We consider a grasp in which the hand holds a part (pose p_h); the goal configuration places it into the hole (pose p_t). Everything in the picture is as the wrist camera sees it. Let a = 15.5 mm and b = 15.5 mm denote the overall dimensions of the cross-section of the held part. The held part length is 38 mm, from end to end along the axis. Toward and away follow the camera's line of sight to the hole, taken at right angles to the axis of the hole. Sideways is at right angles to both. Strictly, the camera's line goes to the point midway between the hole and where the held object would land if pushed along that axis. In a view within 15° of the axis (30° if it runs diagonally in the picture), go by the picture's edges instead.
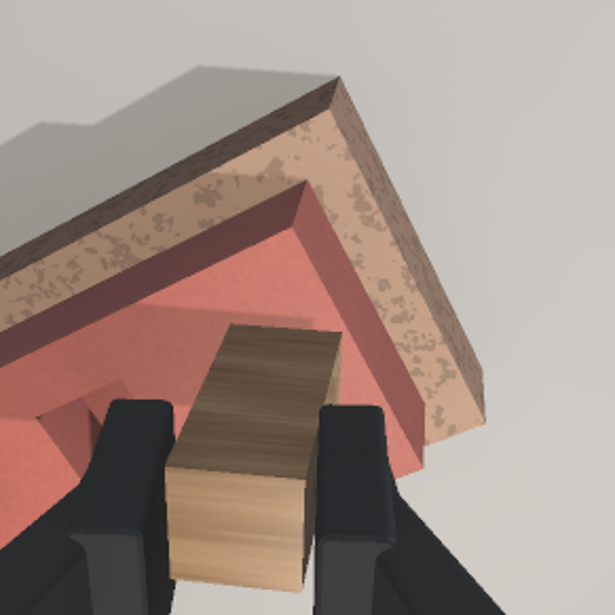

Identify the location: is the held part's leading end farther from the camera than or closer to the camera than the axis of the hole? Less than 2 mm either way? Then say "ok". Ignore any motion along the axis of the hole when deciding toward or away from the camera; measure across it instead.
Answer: Closer

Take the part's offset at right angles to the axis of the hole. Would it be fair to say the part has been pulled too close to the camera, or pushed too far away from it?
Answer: pulled

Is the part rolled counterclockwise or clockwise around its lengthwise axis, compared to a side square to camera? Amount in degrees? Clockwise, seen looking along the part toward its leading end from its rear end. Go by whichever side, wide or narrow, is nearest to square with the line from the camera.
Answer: Counterclockwise, 15°

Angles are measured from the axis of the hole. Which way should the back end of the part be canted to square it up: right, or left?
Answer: It should be canted right.

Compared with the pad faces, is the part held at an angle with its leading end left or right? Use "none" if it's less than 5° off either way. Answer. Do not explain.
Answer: Right

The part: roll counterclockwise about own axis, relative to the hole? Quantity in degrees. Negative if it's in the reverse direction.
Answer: -29

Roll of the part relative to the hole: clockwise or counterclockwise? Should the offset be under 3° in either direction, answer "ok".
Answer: Clockwise

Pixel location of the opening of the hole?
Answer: (106, 439)

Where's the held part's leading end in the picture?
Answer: (285, 378)

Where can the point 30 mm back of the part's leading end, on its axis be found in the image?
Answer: (247, 494)

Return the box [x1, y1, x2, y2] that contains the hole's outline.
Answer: [35, 378, 176, 496]

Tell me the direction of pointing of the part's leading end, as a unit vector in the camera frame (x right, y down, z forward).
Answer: [0.16, -0.54, 0.83]

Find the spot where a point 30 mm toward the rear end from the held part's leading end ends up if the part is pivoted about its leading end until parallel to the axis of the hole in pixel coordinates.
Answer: (254, 499)

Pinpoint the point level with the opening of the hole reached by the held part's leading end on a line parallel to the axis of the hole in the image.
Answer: (288, 366)
